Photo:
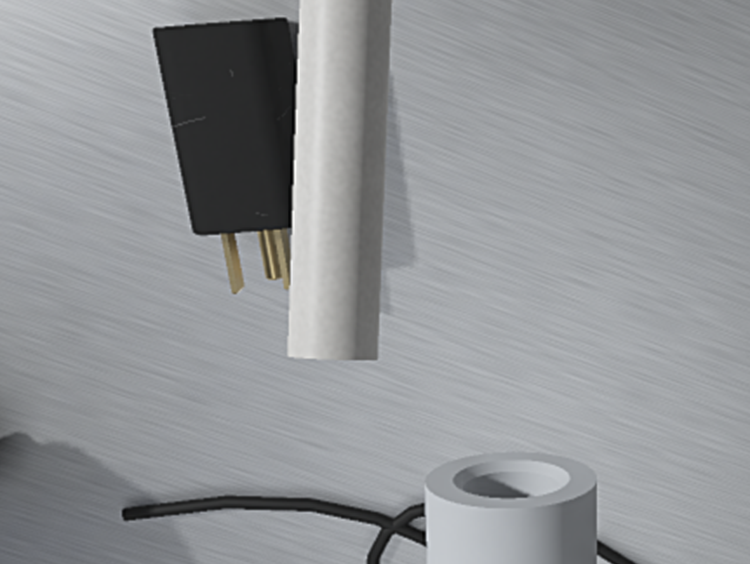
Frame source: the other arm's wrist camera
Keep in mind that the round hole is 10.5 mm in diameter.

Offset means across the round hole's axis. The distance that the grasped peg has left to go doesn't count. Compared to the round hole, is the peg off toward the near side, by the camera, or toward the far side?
Toward the far side, 11.0 mm.
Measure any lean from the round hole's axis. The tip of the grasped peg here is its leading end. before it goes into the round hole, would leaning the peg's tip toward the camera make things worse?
yes
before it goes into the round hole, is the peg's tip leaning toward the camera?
yes
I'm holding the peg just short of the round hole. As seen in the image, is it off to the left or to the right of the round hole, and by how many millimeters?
To the left, 18.7 mm
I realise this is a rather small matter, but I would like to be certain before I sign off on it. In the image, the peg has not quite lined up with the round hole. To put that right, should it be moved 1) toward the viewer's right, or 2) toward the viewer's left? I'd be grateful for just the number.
1
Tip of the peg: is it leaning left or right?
Left.
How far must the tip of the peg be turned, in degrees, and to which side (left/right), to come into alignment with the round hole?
4.2 degrees, right
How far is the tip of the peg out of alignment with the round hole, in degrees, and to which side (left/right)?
4.2 degrees, left
